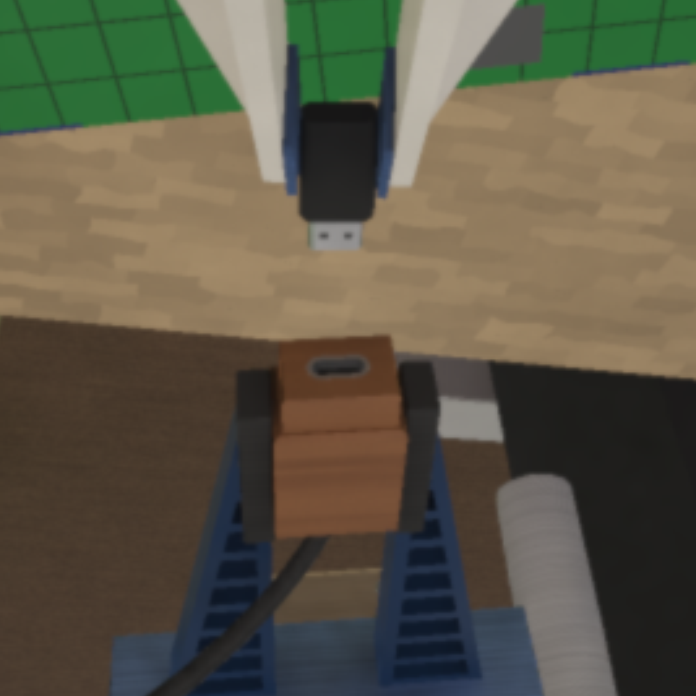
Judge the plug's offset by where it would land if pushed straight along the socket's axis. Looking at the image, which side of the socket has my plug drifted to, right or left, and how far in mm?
Left, 1 mm

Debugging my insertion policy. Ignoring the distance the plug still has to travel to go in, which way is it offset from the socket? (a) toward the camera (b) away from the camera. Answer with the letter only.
b

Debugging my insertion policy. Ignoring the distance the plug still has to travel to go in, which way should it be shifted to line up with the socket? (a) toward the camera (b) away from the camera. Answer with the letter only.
a
